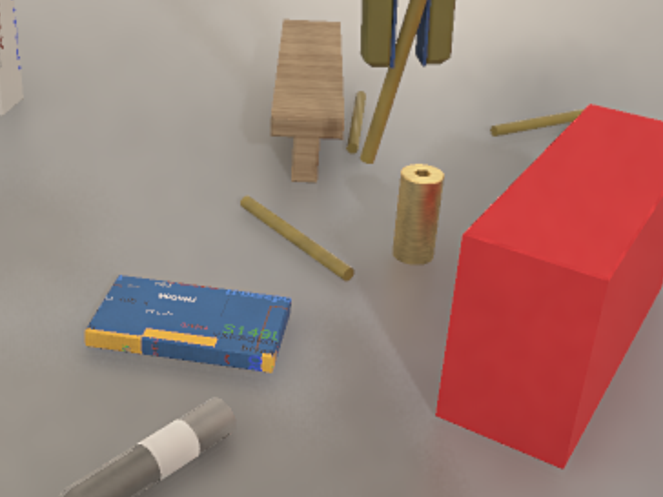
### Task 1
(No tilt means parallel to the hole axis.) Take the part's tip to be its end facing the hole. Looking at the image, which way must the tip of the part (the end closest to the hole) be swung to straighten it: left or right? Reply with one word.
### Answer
right

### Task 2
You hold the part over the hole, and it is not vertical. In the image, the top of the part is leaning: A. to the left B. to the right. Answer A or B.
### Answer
B

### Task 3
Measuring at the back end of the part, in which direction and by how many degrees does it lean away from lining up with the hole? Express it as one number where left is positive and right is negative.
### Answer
-11°

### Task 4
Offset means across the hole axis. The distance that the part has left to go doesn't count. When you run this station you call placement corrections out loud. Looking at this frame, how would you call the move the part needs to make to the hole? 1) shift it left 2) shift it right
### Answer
2

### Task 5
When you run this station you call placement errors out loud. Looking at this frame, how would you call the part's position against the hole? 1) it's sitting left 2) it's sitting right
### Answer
1

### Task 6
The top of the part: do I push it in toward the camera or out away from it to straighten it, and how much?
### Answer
Out away from the camera, 4 degrees

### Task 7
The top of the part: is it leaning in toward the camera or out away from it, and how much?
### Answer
In toward the camera, 4 degrees

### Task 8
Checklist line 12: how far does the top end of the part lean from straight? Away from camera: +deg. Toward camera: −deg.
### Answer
-4°
